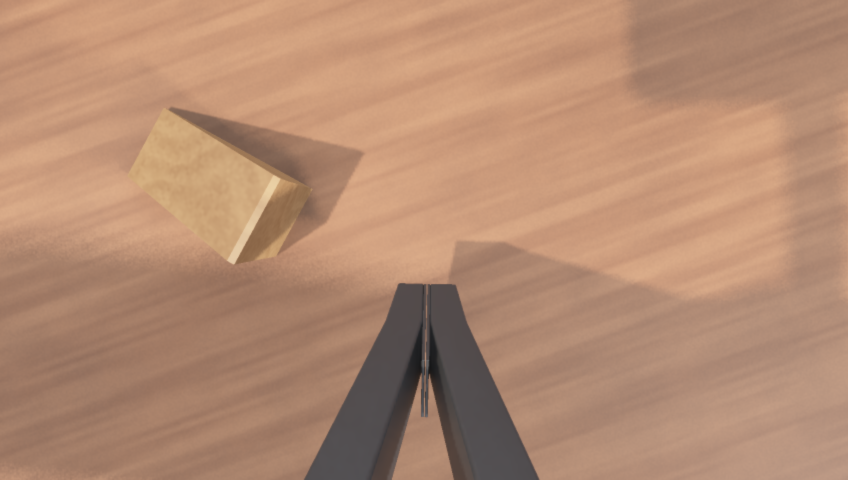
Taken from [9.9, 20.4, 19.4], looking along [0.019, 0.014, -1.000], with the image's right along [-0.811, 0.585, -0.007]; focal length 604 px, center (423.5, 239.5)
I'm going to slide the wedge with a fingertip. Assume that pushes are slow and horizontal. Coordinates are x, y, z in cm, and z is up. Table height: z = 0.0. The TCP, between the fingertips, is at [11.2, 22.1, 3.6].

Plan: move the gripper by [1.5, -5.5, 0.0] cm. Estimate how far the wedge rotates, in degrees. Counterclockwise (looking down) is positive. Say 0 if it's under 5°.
25

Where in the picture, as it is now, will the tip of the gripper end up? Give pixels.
[254, 172]

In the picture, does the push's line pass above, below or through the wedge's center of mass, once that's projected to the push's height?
Above it

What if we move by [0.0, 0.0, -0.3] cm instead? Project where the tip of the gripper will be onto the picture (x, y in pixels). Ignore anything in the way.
[426, 307]

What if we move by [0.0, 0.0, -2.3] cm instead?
[426, 299]

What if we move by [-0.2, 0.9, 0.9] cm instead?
[453, 340]

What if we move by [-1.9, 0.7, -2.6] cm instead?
[491, 280]

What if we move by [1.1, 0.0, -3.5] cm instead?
[400, 313]

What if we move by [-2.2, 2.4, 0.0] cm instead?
[550, 334]
